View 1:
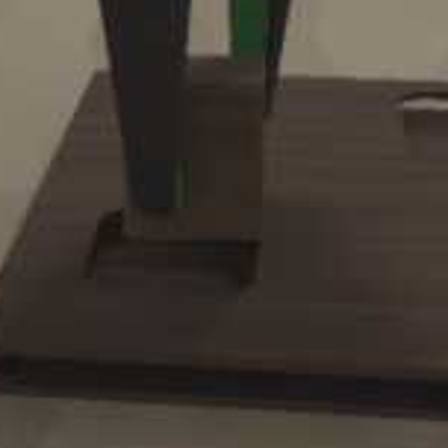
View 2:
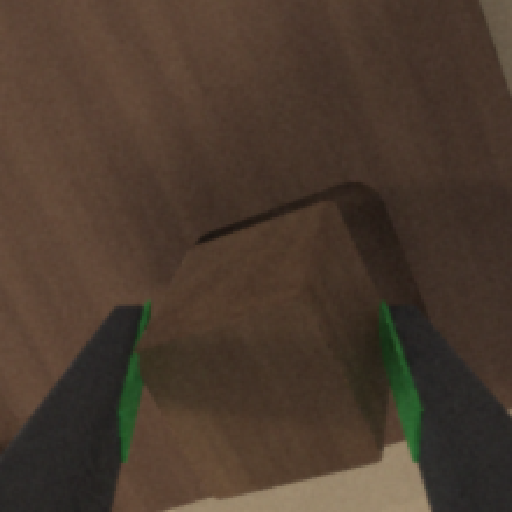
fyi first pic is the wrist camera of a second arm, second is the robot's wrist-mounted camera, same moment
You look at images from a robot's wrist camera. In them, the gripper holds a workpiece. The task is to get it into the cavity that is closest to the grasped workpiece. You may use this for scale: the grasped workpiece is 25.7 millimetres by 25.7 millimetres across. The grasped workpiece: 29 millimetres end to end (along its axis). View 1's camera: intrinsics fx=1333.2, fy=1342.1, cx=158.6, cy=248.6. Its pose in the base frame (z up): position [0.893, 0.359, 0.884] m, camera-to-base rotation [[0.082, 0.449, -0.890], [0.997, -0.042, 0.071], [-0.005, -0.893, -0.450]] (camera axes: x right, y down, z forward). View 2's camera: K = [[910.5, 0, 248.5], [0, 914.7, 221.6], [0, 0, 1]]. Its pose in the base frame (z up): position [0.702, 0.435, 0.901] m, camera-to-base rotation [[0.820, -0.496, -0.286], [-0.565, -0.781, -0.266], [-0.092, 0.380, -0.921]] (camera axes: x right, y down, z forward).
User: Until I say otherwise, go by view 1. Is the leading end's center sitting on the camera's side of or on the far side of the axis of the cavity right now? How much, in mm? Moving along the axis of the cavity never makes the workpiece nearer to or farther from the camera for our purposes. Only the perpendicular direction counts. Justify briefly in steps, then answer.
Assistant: View 1: leading end at (196, 217), cavity at (173, 248)
View 2: leading end at (291, 293), cavity at (312, 295)
Let g be the gap along the axis, d the offset away from view 1's camera, and s the offset to the right in view 1
s ≈ 4.4 mm
In view 1 it looks 5.9 mm out along the axis: 0.89 g + 0.45 d = 5.9
In view 2 it looks -3.4 mm across the axis (right is positive): -0.86 d - 0.51 s = -3.4
Solving: g = 5.9 mm, d = 1.3 mm
=> 1.3 mm to the far side

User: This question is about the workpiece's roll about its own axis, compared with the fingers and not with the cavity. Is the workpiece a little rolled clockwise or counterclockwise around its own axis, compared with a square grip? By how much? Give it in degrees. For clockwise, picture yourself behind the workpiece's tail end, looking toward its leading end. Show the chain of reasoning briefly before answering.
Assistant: Across its leading end, its midline runs from (130, 216) to (262, 218)
Square in the fingers, that would run from (139, 207) to (255, 228)
So it's rolled about 26° counterclockwise
=> 26° counterclockwise

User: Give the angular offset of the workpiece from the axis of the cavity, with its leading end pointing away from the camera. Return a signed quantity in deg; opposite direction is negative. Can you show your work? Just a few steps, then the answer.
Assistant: If it were straight, the workpiece would be seen about 65° from end-on
It's seen about 72° from end-on
Its tail end leans 72 - 65 = 7° away from the camera, so its leading end points towards the camera
=> -7
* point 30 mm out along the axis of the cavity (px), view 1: (173, 102)
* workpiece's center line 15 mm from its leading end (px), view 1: (196, 142)
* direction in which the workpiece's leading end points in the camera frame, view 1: [0.01, 0.94, 0.34]
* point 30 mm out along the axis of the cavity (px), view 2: (306, 398)
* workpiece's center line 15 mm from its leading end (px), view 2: (274, 346)
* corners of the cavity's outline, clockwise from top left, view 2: (180, 242), (372, 172), (441, 348), (259, 405)
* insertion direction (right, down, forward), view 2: [0.09, -0.38, 0.92]
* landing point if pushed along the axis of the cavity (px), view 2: (292, 277)
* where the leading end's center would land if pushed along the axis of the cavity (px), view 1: (196, 245)

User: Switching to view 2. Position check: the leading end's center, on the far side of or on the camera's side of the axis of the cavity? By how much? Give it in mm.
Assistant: 3.0 mm to the camera's side
